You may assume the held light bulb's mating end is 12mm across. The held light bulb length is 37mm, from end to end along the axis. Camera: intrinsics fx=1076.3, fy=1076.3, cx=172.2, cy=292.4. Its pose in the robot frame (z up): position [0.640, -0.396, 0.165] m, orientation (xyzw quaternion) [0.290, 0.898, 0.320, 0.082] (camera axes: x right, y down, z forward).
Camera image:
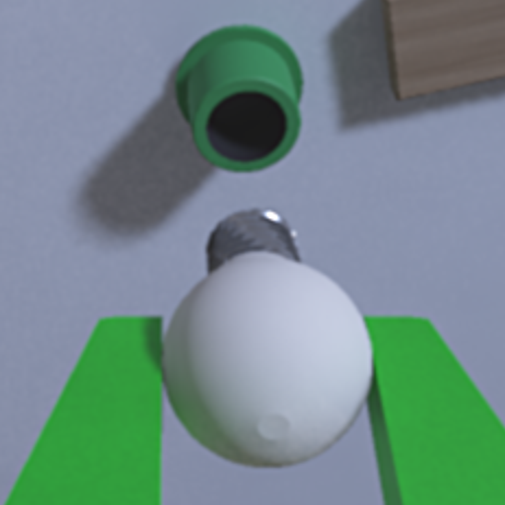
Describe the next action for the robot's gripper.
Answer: Swing the held light bulb's rear end 8 degrees further from the camera, pivoting on its leading end. Shift the held light bulb 2.3 mm to the right and 5.1 mm further from the camera. Then push it straight in.
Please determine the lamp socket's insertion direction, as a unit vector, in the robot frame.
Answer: [0.00, 0.00, -1.00]
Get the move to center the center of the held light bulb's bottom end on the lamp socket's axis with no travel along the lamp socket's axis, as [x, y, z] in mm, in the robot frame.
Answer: [0.0, 5.6, 0.0]
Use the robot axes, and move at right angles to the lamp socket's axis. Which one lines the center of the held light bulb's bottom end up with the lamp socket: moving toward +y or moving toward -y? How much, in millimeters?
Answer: +y, 5.6 mm
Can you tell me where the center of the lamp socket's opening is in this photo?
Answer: x=246, y=127
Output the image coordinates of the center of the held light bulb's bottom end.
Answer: x=251, y=248
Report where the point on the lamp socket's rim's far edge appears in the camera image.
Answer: x=252, y=161
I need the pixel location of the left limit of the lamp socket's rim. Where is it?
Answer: x=206, y=134
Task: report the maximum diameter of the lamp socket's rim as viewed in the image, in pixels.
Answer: 82 px
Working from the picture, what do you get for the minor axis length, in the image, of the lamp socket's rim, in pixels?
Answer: 71 px
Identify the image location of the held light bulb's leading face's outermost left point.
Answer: x=207, y=255
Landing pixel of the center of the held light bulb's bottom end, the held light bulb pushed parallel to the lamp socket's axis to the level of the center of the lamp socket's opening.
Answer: x=227, y=102
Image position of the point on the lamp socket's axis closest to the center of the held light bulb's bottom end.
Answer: x=274, y=275
